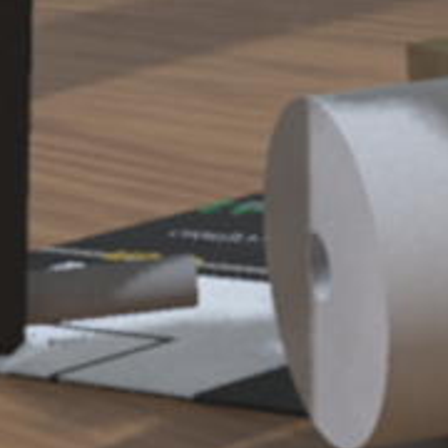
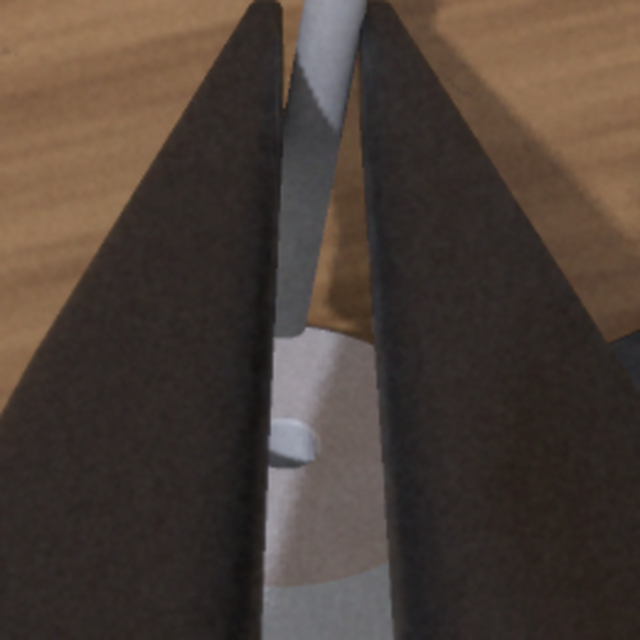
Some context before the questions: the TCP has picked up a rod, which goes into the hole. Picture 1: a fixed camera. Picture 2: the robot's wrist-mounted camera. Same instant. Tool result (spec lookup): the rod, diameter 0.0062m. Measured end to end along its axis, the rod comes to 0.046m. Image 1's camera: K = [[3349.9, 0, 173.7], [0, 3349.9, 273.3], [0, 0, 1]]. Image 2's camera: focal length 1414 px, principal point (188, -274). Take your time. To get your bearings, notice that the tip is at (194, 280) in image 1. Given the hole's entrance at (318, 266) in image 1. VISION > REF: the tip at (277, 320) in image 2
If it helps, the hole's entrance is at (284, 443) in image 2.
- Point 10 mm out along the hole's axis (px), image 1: (236, 278)
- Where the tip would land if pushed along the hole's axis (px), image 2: (279, 446)
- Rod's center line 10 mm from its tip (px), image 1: (107, 290)
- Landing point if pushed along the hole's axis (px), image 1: (319, 262)
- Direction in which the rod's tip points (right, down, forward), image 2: [-0.15, 0.97, 0.20]
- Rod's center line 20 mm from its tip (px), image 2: (308, 148)
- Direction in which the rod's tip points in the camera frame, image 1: [0.99, -0.11, 0.11]
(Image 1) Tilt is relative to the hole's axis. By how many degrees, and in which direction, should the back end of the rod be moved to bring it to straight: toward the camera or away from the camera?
10.1°, toward the camera
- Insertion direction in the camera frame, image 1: [0.95, -0.14, 0.28]
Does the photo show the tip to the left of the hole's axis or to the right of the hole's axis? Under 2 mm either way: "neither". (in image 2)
neither
